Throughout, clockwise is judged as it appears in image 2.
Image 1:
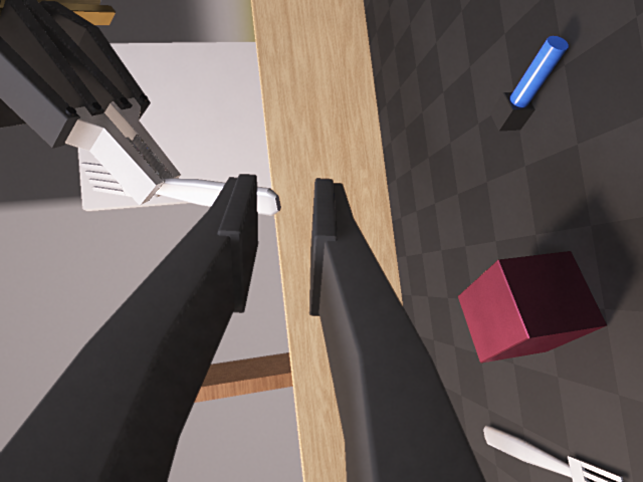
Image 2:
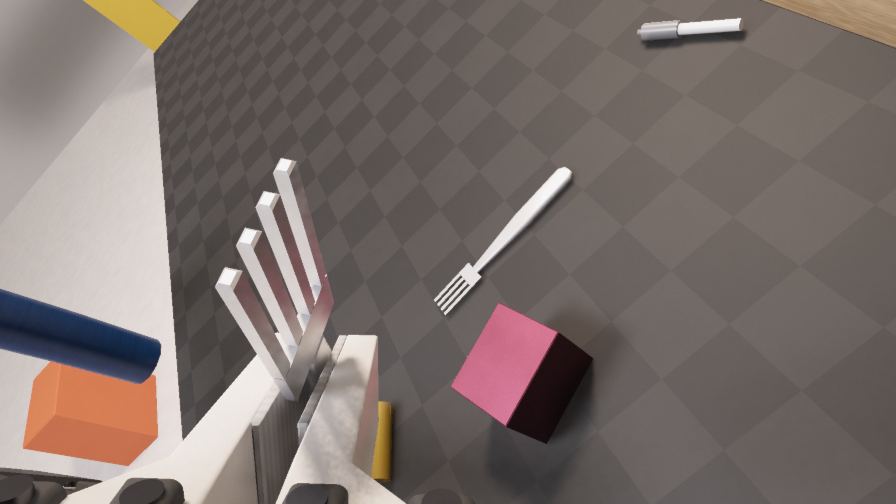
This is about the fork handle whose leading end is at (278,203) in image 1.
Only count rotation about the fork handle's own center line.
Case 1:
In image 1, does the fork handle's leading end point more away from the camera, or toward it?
Toward
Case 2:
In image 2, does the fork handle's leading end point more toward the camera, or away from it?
Away
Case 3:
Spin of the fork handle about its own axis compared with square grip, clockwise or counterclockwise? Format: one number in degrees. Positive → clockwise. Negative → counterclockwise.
11
